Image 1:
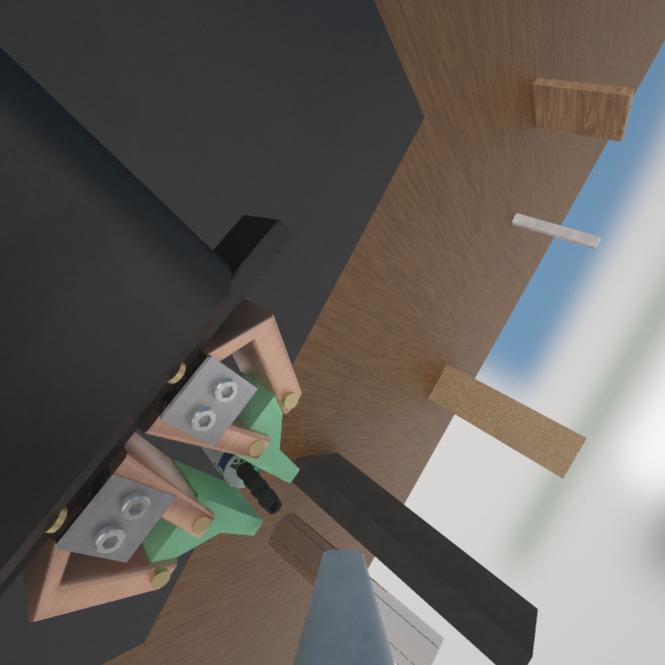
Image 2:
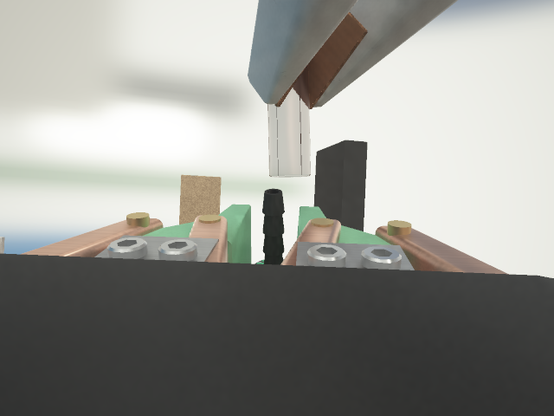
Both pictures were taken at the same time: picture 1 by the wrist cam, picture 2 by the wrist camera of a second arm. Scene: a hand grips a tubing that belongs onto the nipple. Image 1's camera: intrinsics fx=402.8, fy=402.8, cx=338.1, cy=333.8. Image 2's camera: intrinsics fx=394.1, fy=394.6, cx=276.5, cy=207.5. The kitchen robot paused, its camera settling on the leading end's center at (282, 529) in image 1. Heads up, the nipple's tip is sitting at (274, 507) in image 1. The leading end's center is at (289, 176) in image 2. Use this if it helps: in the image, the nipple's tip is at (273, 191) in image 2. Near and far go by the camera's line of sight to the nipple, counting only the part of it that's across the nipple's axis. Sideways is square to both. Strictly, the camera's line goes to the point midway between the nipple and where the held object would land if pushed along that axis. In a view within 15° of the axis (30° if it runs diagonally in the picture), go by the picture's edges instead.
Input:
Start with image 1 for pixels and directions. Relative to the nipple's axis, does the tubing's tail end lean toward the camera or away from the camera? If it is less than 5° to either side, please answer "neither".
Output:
away

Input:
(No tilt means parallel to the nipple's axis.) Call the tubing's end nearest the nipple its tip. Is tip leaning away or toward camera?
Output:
toward

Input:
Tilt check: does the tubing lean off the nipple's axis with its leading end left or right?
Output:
left

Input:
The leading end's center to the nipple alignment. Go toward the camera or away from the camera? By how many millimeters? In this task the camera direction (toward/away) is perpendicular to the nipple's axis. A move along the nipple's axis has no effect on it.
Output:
6.0 mm toward

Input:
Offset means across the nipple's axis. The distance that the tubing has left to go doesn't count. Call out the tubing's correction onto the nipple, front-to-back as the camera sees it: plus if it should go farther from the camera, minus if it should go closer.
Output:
-6.0 mm

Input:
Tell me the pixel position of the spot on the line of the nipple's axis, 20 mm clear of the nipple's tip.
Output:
(311, 552)

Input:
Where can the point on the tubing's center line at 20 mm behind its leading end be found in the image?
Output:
(336, 576)

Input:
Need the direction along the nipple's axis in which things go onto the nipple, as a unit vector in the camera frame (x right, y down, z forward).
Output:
[-0.57, -0.21, 0.79]

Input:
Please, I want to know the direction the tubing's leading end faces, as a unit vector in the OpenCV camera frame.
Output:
[-0.77, -0.37, 0.52]

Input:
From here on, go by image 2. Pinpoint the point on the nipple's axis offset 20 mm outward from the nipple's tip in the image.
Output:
(272, 107)

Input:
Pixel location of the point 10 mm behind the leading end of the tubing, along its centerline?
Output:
(289, 136)

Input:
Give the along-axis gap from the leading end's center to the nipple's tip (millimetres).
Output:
2.3

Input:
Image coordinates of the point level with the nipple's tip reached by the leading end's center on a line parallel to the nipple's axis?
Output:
(289, 185)

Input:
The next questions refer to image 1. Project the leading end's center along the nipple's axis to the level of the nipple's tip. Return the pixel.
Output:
(278, 524)

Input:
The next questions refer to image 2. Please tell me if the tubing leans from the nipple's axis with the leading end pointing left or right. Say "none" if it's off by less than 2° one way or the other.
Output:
none
